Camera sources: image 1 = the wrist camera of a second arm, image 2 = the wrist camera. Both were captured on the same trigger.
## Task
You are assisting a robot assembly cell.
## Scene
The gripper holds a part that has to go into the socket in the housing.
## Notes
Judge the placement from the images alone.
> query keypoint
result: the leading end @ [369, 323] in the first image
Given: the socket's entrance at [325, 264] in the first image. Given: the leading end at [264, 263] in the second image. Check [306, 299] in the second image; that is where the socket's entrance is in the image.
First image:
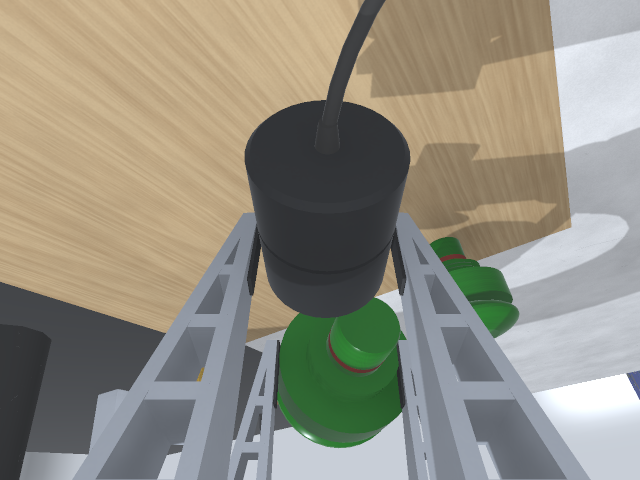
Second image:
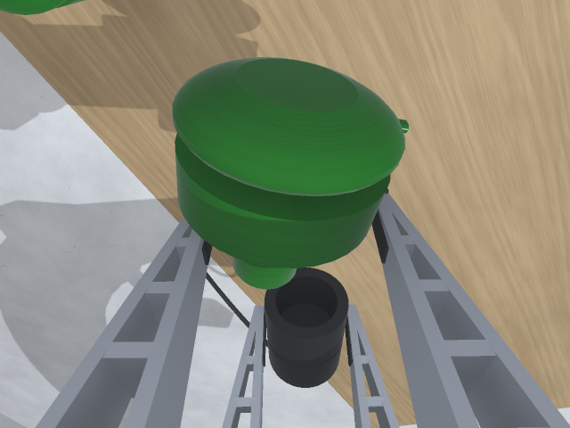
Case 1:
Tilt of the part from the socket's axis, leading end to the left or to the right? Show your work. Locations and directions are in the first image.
Leading end at [369, 323]
50 mm back along its center line: [340, 372]
If it were straight, that would be at [358, 372]
The difference has a component of 18.6 px to the left
At about 2.25 px/mm, that's 18.6 / 2.25 = 8.3 mm
Its rear end leans asin(8.3 / 50) = 10° that way, so its leading end points to the right
=> right
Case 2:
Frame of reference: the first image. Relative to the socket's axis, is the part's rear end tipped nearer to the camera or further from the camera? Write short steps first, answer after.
Leading end at [369, 323]
50 mm back along its center line: [340, 372]
If it were straight, that would be at [358, 372]
The difference has a component of 4.0 px nearer to the camera
At about 2.21 px/mm, that's 4.0 / 2.21 = 1.8 mm
Its rear end leans asin(1.8 / 50) = 2° that way, so its leading end points further from the camera
=> nearer
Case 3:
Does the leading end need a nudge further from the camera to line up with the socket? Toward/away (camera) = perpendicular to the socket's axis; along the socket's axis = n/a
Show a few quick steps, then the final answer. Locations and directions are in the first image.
The first image: leading end at [369, 323], socket at [325, 264]
The second image: leading end at [264, 263], socket at [306, 299]
Let g be the gap along the axis, d the offset away from the first image's camera, and s the offset to the right in the first image
s ≈ 16.5 mm
In the first image it looks 20.4 mm out along the axis: 0.55 g - 0.83 d + 0.1 s = 20.4
In the second image it looks 11.7 mm out along the axis: 0.58 g + 0.8 d - 0.18 s = 11.7
Solving: g = 29.5 mm, d = -3.0 mm
=> yes
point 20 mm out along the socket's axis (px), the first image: [324, 296]
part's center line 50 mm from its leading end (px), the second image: [286, 143]
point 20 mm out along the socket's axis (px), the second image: [307, 269]
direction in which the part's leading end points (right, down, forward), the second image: [-0.15, 0.73, 0.66]
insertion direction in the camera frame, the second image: [0.01, 0.75, 0.66]
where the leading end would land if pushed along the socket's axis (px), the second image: [268, 311]
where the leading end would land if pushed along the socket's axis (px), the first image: [379, 279]
